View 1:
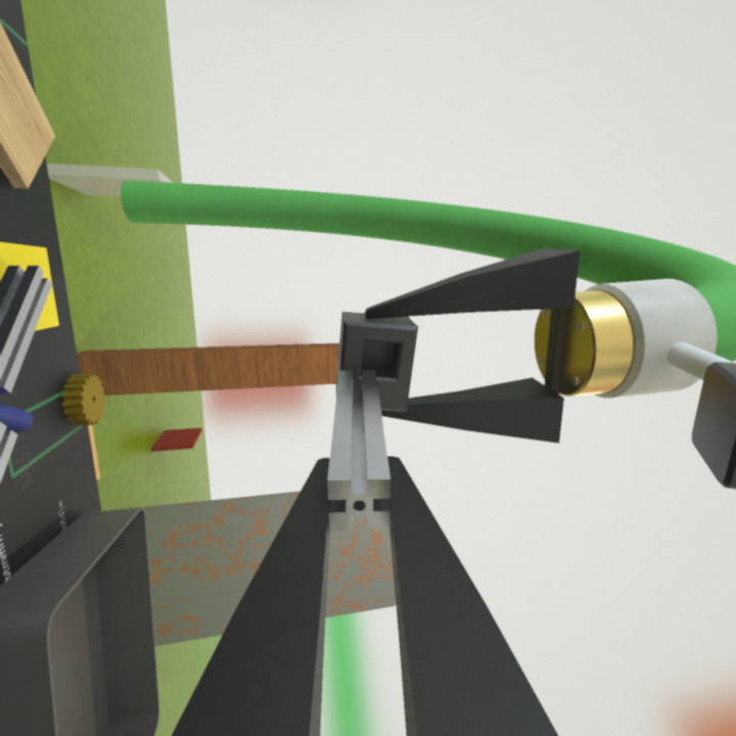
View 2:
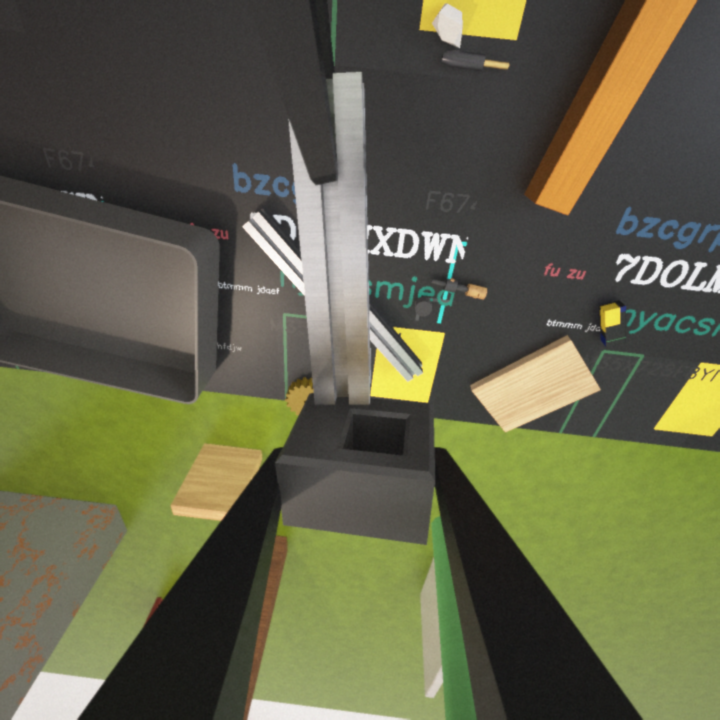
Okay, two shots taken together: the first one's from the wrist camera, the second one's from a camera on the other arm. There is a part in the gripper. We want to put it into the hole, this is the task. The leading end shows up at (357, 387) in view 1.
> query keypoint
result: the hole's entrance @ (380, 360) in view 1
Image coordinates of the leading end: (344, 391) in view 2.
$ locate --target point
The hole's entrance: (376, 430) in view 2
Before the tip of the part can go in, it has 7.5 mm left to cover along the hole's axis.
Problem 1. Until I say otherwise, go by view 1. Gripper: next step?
Swing the part's rear end 4° right, pivoting on its leading end. Twist it 6° clockwise, as seen from its rear end. Shift the part 16.6 mm right and 8.3 mm toward the camera. Then guide it straight in.
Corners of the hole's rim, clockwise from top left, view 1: (363, 341), (400, 344), (395, 379), (360, 377)
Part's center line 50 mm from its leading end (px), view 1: (358, 431)
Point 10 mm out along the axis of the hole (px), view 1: (382, 366)
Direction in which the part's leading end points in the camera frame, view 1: [-0.03, -0.34, 0.94]
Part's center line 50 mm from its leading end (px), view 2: (337, 259)
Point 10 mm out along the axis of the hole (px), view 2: (376, 407)
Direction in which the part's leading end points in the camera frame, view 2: [0.03, 0.91, 0.41]
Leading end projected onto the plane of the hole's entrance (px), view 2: (344, 407)
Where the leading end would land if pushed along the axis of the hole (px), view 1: (356, 382)

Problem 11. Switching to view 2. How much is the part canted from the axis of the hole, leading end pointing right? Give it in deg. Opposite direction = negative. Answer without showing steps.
2
